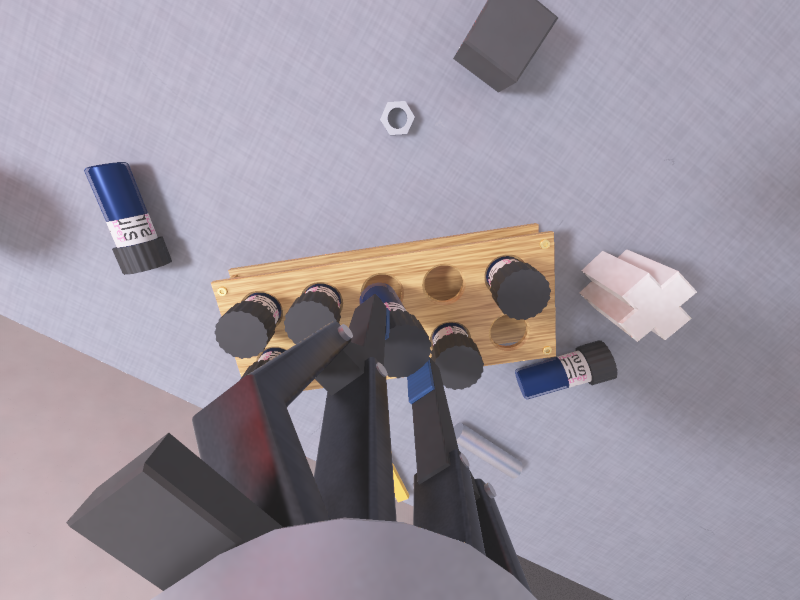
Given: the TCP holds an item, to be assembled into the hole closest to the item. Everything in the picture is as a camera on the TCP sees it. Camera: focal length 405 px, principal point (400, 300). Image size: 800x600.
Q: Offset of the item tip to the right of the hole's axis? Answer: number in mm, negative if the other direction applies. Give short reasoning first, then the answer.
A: Leading end at (377, 299), hole at (382, 293)
Gap along the axis ≈ 5.0 mm
Pushed straight in, it lands at (378, 296)
Its miss has a component of 3.9 px to the left
Scale that way ≈ 1.79 px/mm
Offset = 3.9 / 1.79 = 2.2 mm
Answer: -2.2
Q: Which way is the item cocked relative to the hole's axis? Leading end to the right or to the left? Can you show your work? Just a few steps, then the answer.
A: Leading end at (377, 299)
50 mm back along its center line: (398, 343)
If it were straight, that would be at (373, 339)
The difference has a component of 25.0 px to the right
At about 2.3 px/mm, that's 25.0 / 2.3 = 10.9 mm
Its back end leans asin(10.9 / 50) = 13° that way, so its leading end points to the left
Answer: Left
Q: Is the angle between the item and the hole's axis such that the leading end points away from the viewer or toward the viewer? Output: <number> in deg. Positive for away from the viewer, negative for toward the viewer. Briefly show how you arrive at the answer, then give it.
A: Leading end at (377, 299)
50 mm back along its center line: (398, 343)
If it were straight, that would be at (373, 339)
The difference has a component of 3.2 px away from the viewer
At about 2.08 px/mm, that's 3.2 / 2.08 = 1.5 mm
Its back end leans asin(1.5 / 50) = 2° that way, so its leading end points toward the viewer
Answer: -2
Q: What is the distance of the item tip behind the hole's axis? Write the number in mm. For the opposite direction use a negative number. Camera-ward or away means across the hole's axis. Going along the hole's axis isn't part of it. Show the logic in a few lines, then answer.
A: Leading end at (377, 299), hole at (382, 293)
Gap along the axis ≈ 5.0 mm
Pushed straight in, it lands at (378, 296)
Its miss has a component of 3.2 px away from the viewer
Scale that way ≈ 1.69 px/mm
Offset = 3.2 / 1.69 = 1.9 mm
Answer: 1.9
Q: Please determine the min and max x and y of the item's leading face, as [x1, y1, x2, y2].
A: [361, 283, 394, 314]
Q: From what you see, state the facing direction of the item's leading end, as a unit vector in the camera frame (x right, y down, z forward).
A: [-0.23, -0.38, 0.89]
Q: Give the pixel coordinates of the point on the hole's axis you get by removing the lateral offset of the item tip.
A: (382, 296)
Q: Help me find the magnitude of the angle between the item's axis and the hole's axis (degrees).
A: 13 degrees
